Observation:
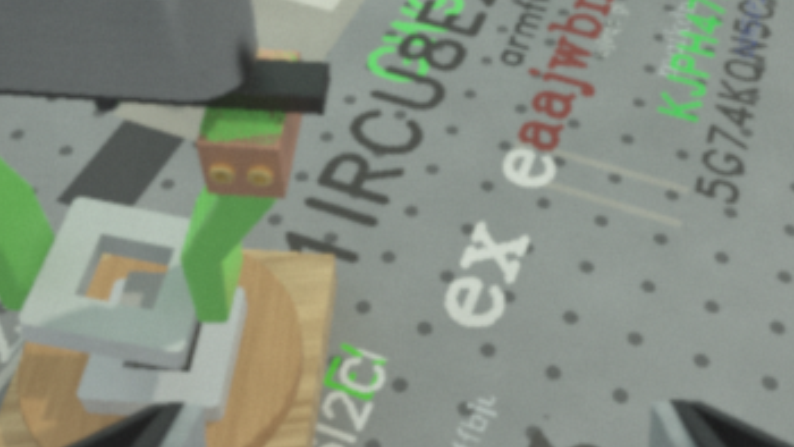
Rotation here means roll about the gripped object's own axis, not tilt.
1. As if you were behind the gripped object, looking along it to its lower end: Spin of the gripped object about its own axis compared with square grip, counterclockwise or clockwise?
clockwise
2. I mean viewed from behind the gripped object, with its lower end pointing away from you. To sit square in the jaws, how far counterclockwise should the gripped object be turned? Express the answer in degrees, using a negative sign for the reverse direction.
3
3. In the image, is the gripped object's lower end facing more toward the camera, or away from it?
away
